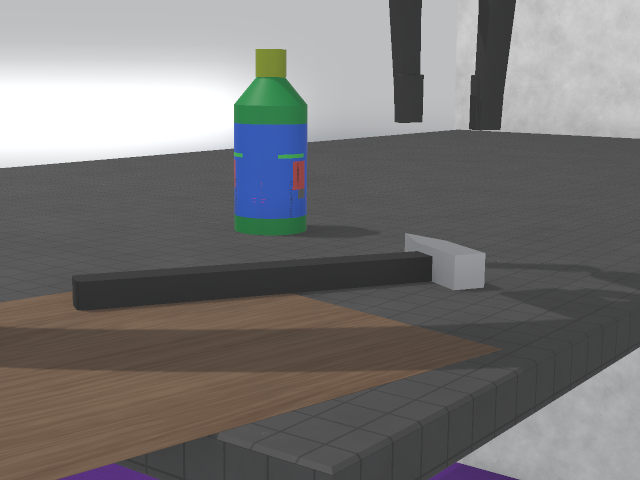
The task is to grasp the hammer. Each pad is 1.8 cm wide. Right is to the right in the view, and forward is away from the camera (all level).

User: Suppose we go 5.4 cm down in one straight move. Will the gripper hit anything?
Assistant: No.
